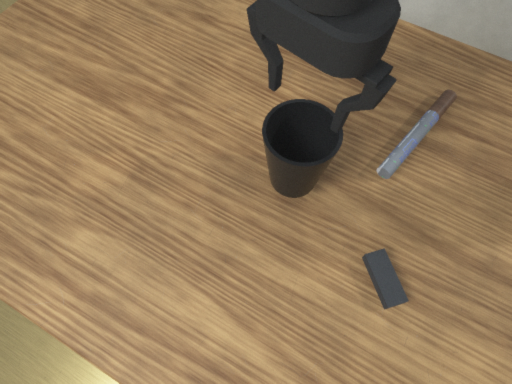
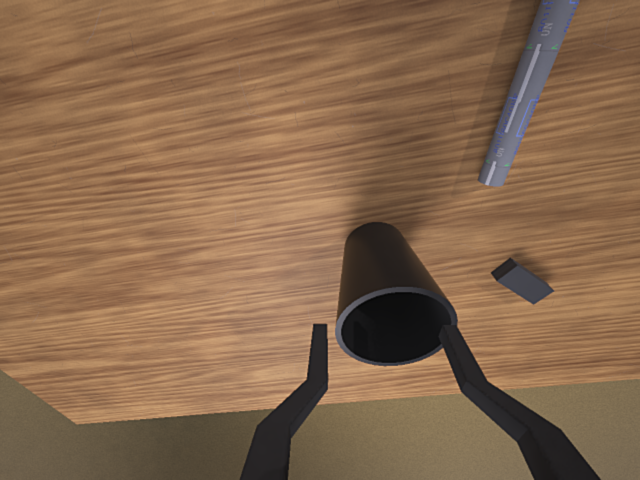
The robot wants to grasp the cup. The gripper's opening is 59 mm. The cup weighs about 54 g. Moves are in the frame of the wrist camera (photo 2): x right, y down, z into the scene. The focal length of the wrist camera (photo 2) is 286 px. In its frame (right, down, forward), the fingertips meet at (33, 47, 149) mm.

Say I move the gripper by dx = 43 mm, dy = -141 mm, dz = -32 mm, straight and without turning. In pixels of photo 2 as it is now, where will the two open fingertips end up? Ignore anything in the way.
(433, 11) and (577, 12)

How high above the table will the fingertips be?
43 mm

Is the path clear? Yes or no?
Yes
